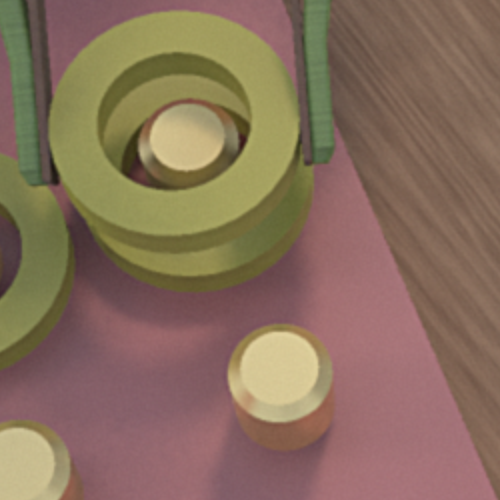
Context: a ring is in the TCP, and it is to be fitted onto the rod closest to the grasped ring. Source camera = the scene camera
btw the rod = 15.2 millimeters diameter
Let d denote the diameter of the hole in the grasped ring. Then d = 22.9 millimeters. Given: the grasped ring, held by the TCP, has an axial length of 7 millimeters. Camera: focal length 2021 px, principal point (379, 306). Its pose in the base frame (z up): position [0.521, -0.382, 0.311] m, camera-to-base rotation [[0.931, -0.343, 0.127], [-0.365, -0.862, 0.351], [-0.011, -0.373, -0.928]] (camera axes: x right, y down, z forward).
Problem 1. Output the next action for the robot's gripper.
It's lined up and straight, so guide it straight on.

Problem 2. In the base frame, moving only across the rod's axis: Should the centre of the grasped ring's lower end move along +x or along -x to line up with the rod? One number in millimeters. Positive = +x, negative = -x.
+2

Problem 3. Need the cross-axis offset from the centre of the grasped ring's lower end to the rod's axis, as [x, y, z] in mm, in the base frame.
[1.5, 1.1, 0.0]

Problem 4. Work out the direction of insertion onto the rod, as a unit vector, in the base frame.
[0.00, 0.00, -1.00]

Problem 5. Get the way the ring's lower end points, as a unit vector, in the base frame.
[0.00, 0.00, -1.00]

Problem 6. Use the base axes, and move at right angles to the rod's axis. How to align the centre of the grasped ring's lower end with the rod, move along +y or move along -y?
+y

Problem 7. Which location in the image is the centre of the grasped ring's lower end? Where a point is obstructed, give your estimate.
(179, 141)

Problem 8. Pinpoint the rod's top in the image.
(187, 136)

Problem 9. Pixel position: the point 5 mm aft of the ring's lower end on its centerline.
(175, 126)

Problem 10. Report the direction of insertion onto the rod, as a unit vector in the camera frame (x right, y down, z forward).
[0.01, 0.37, 0.93]

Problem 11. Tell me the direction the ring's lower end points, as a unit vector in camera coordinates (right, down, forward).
[0.01, 0.37, 0.93]

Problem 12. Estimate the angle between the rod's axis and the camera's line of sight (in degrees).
27°

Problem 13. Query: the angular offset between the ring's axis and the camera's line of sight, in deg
27°

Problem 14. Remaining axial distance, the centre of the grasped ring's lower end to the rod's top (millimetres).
2 mm

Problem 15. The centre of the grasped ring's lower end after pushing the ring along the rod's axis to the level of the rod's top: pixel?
(180, 146)

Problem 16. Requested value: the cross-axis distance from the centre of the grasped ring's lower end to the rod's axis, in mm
2 mm
